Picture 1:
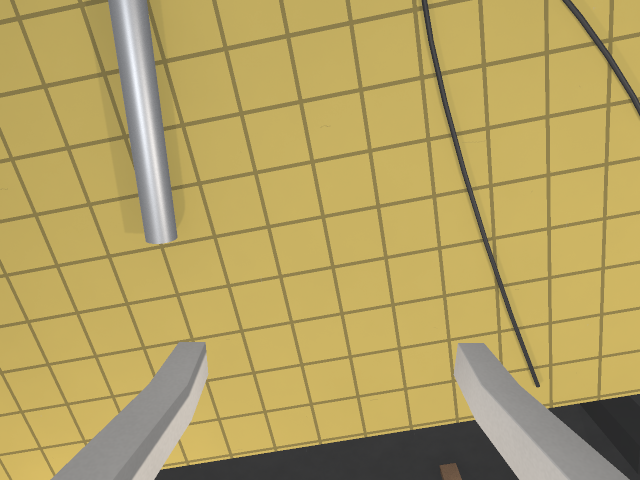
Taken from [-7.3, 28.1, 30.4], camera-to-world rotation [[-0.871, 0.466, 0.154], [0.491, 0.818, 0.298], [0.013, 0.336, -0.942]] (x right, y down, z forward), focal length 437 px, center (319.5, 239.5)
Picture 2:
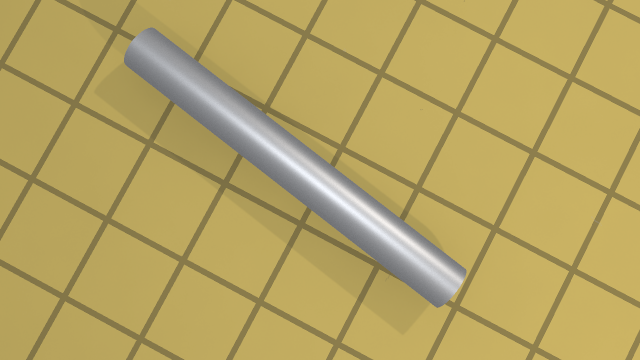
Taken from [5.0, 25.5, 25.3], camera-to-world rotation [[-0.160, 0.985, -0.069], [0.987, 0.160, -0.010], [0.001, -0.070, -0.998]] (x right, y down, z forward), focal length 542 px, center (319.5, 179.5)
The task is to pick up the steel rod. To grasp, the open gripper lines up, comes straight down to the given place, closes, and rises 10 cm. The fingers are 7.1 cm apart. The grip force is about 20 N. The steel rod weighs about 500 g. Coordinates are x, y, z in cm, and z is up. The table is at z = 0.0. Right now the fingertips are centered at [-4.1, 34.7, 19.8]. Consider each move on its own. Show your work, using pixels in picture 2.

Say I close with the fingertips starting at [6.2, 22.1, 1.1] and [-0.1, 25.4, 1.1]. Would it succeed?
Open fingertips: [240, 231] and [336, 106]
Their height above the table: 1.1 cm
Way in: clear.
The fingers overlap it by 1.1 cm from their tips.
Width at the pads: 2.1 cm
Once gripped, the pads press on it head-on.
Weight: about 500 g
Center of mass: [293, 165], 0.1 cm horizontally from the middle of where it's gripped
The pads can hold that.
Answer: Yes

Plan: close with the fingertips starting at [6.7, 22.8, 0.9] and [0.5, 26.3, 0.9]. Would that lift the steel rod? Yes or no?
Open fingertips: [253, 244] and [353, 123]
Their height above the table: 0.9 cm
Way in: clear.
The fingers overlap it by 1.3 cm from their tips.
Width at the pads: 2.1 cm
Once gripped, the pads press on it head-on.
Weight: about 500 g
Center of mass: [293, 165], 0.8 cm horizontally from the middle of where it's gripped
The pads can hold that.
Answer: Yes
